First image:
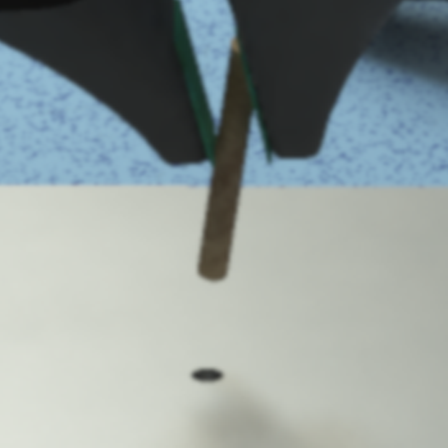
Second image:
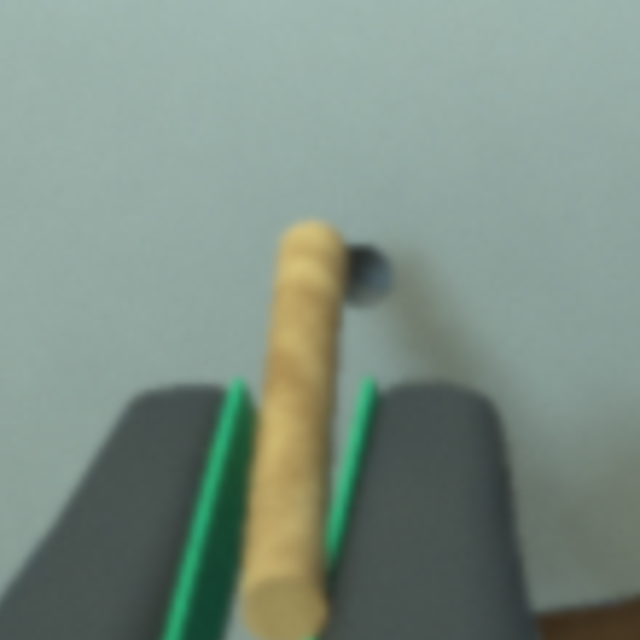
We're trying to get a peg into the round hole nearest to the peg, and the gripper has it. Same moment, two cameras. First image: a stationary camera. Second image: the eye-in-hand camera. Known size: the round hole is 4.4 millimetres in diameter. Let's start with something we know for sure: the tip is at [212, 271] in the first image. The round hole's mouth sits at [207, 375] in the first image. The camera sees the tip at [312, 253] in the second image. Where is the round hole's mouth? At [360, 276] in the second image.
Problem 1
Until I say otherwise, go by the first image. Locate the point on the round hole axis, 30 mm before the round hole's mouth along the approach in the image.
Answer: [209, 162]
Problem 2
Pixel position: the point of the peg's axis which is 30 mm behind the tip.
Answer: [240, 89]
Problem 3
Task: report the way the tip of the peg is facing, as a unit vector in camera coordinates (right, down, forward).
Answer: [-0.12, 0.73, 0.67]
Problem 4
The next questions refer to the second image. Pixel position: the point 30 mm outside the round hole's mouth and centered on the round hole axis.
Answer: [252, 398]
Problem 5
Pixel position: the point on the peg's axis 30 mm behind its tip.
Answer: [288, 532]
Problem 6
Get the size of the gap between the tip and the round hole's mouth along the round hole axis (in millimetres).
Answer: 13 mm
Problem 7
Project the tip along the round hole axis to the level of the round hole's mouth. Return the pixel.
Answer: [355, 210]
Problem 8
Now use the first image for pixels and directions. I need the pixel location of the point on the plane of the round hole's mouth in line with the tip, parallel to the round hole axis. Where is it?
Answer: [211, 361]
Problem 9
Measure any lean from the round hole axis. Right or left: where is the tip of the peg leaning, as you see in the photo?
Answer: left
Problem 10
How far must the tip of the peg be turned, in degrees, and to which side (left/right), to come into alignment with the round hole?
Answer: 6.1 degrees, right
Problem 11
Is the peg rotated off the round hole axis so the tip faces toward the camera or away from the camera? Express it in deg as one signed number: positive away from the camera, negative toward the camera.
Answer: 16.9
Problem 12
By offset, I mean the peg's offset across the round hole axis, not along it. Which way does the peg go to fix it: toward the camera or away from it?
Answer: Toward the camera, 4 mm.
